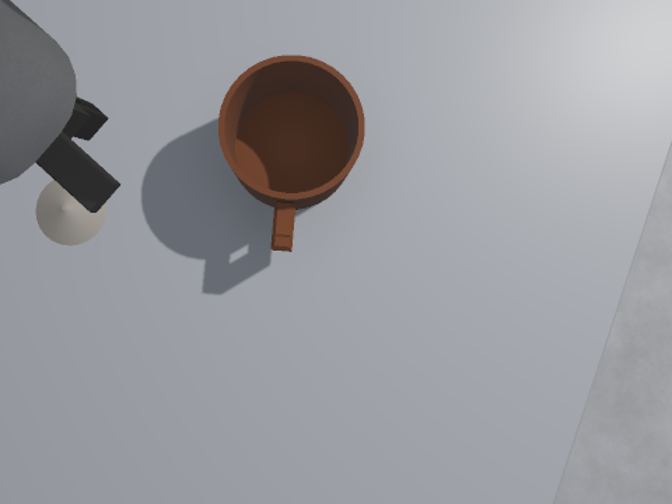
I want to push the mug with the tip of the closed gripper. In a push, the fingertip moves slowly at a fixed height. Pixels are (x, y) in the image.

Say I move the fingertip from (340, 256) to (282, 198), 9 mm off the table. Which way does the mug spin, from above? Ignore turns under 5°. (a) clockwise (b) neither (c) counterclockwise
a
